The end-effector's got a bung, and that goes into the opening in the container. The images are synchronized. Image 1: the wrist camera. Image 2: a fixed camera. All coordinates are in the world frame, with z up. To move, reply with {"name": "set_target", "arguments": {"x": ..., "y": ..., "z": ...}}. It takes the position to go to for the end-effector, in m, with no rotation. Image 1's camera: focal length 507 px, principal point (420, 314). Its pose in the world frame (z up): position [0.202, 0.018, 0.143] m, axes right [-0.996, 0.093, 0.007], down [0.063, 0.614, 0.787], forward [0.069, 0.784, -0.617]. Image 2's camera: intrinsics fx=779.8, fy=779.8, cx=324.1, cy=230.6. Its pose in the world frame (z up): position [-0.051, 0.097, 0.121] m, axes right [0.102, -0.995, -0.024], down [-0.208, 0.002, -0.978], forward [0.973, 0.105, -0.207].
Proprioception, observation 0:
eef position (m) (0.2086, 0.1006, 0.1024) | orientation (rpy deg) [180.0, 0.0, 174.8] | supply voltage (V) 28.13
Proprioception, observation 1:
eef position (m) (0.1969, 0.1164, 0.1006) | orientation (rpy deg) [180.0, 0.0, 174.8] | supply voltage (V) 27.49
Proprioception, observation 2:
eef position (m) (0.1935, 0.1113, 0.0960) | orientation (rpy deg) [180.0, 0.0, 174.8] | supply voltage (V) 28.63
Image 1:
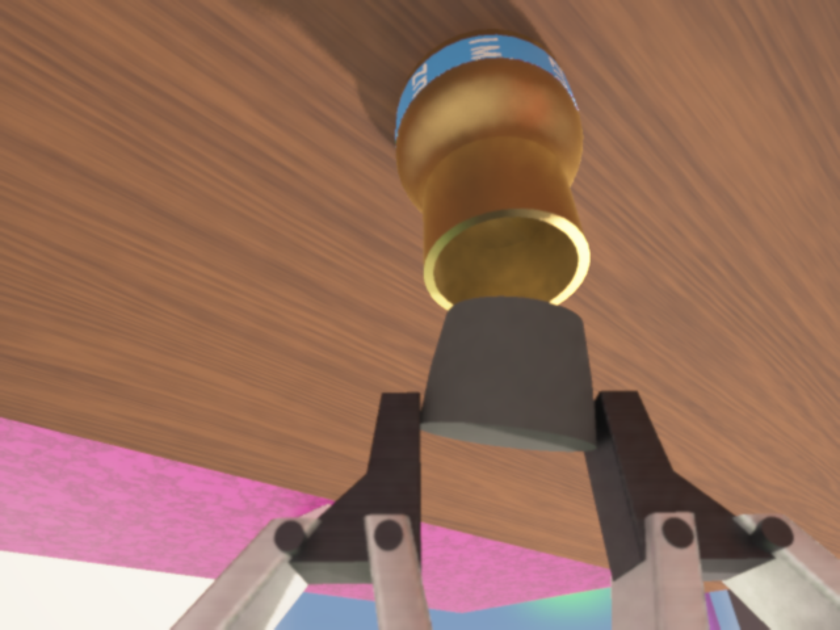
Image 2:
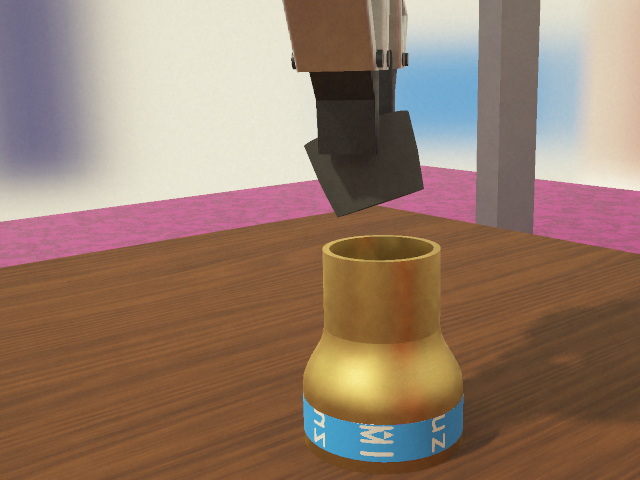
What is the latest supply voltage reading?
28.63 V

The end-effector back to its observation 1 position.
{"name": "set_target", "arguments": {"x": 0.1969, "y": 0.1164, "z": 0.1006}}

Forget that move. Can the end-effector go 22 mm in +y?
{"name": "set_target", "arguments": {"x": 0.1935, "y": 0.1333, "z": 0.0960}}
